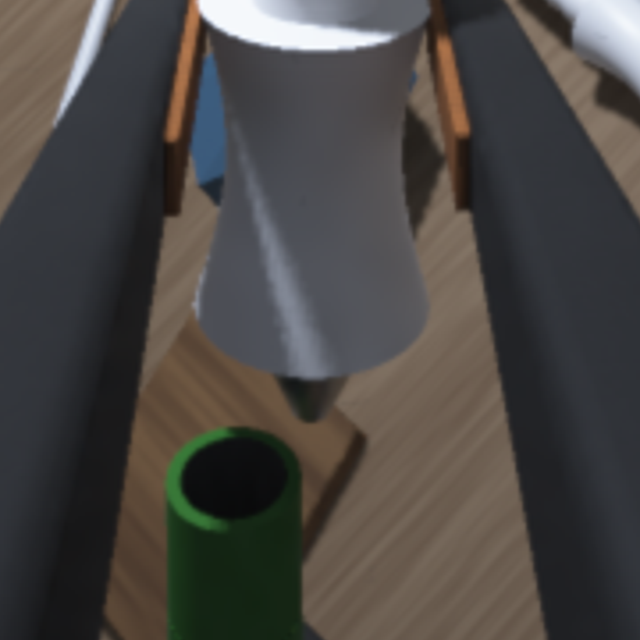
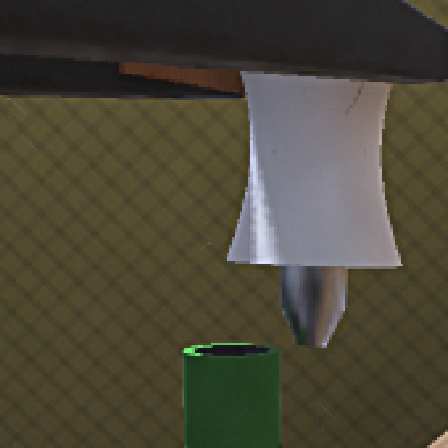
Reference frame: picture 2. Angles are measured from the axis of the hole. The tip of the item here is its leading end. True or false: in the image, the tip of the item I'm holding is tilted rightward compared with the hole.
False

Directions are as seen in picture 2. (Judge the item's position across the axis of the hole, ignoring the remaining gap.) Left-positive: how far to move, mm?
10.4 mm

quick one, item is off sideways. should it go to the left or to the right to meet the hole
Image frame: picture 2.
to the left

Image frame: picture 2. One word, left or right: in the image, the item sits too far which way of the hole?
right

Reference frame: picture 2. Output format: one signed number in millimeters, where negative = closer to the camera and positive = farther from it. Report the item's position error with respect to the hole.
2.8

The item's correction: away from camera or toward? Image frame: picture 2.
Toward the camera.
